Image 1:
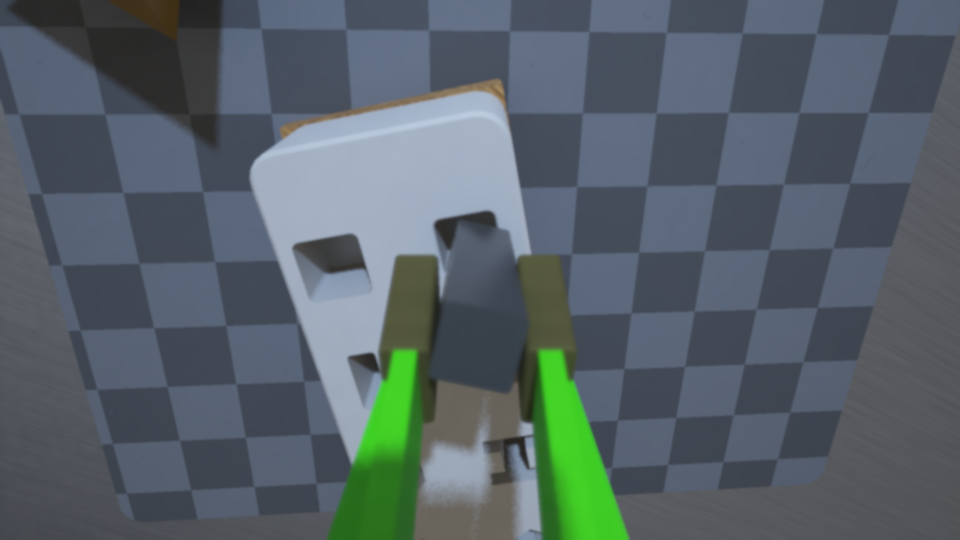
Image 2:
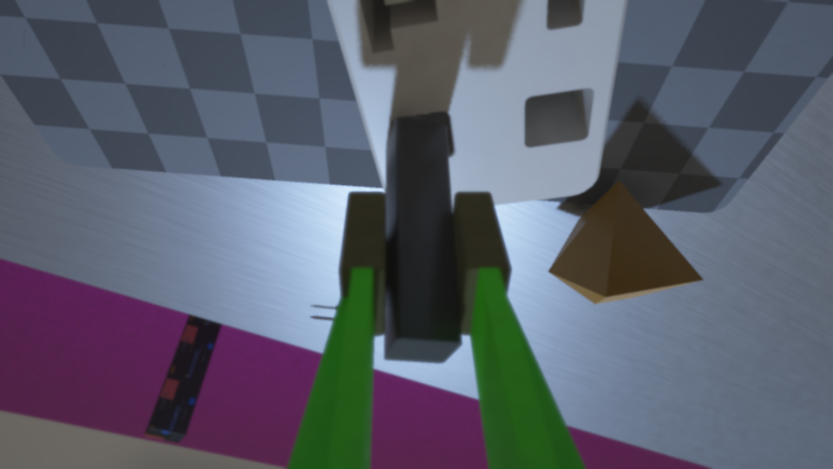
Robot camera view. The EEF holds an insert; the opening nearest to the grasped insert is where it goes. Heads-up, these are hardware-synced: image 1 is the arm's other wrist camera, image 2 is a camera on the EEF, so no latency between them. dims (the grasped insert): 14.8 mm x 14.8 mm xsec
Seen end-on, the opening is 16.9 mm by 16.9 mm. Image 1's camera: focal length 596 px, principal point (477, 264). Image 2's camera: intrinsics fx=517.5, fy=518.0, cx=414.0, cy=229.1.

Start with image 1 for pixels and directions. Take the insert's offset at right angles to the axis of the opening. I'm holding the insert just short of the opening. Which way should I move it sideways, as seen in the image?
Left.
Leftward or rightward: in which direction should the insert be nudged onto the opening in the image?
Leftward
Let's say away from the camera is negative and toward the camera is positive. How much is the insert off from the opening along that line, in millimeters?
-1 mm
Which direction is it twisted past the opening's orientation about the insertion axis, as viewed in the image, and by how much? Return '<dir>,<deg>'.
clockwise,23.8
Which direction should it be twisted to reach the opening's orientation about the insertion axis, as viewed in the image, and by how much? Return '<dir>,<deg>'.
counterclockwise,23.8
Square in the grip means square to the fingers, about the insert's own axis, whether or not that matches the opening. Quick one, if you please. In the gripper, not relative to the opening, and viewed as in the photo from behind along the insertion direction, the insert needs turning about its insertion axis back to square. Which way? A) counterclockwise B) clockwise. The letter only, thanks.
A
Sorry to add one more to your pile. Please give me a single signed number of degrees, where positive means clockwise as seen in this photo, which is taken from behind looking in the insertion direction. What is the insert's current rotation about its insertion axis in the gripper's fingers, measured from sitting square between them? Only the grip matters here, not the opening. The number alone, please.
12.9
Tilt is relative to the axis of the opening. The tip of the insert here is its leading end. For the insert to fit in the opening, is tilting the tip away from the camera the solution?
No
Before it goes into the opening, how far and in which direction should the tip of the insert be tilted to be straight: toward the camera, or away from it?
7.5° toward the camera
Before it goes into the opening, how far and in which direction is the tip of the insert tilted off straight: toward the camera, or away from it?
7.5° away from the camera
